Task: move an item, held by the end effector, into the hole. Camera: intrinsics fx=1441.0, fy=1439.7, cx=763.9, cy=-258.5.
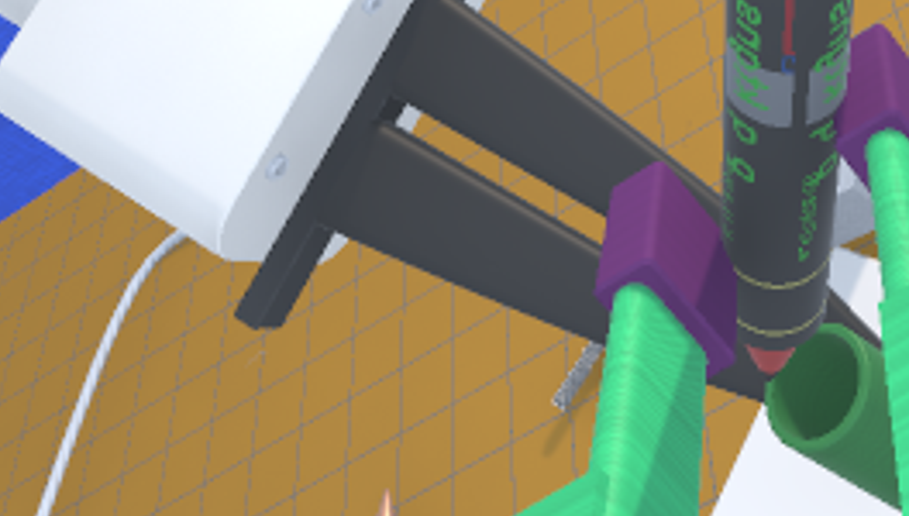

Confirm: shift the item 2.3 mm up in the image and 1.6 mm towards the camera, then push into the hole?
Not yet. Tilt the item's rear end 27° down in the image and 25° away from the camera, pivoting on its leading end. Then make that move, and slide it straight in.
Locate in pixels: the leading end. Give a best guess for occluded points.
[769, 376]
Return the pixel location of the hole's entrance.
[815, 384]
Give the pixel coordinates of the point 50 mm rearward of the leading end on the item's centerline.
[781, 146]
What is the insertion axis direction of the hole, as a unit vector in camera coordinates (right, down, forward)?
[0.56, 0.60, 0.57]
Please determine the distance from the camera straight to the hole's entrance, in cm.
22.5 cm
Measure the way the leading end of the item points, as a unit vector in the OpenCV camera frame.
[-0.03, 0.81, 0.59]
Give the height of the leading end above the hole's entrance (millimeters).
7.7 mm
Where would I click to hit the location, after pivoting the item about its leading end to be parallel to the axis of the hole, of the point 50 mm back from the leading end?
[536, 231]
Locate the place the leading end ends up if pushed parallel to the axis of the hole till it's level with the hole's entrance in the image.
[799, 395]
